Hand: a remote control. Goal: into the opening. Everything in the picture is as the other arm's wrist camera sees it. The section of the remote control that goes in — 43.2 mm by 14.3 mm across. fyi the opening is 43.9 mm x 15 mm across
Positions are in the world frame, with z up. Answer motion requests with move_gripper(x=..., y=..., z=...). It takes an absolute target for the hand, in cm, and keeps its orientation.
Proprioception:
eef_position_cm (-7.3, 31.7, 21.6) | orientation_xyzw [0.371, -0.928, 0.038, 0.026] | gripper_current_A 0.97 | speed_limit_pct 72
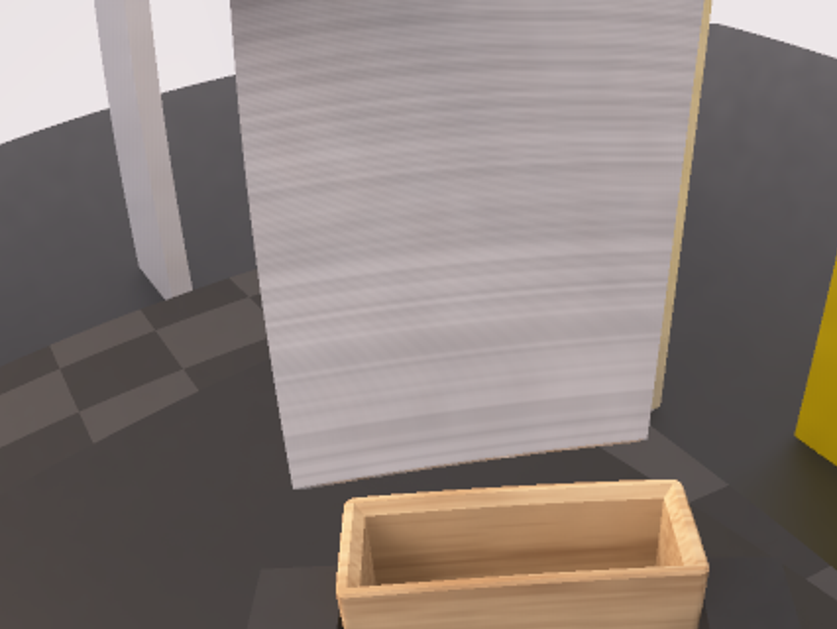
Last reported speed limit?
72%
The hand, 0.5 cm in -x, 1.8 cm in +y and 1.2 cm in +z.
move_gripper(x=-7.8, y=33.5, z=22.8)
